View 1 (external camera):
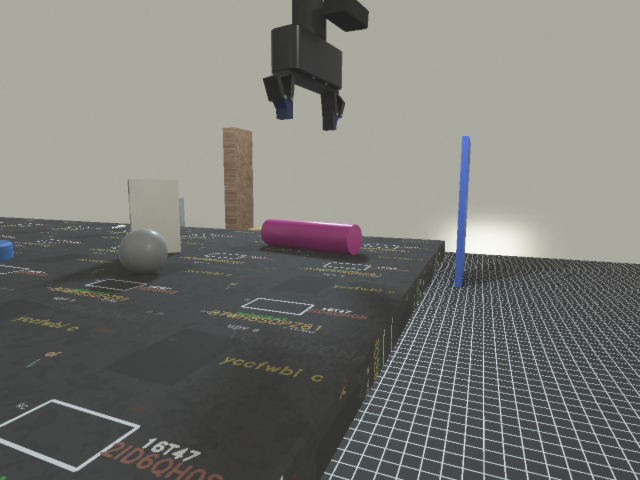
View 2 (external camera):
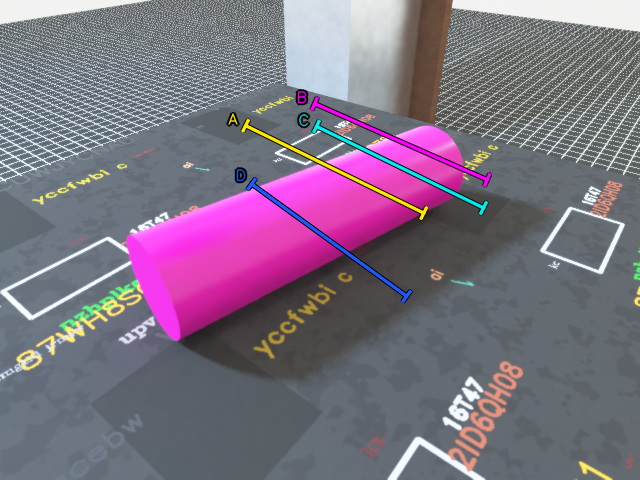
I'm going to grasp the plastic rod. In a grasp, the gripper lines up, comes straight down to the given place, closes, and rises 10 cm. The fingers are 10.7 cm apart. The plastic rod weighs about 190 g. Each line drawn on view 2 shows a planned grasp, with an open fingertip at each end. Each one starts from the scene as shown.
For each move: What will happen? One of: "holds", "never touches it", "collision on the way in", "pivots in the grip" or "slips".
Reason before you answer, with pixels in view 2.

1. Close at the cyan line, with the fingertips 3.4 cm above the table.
Open fingertips: (316, 126) and (483, 207)
Way in: clear.
The fingers overlap it by 0.7 cm from their tips.
They meet a corner or a slope.
That's too steep for friction to hold.
Answer: slips

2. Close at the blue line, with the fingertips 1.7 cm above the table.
Open fingertips: (251, 183) and (406, 296)
Way in: clear.
The fingers overlap it by 2.5 cm from their tips.
Width at the pads: 4.1 cm
Once gripped, the pads press on it head-on.
Weight: about 190 g
Center of mass: (318, 215), 0.4 cm horizontally from the middle of where it's gripped
The pads can hold that.
Answer: holds
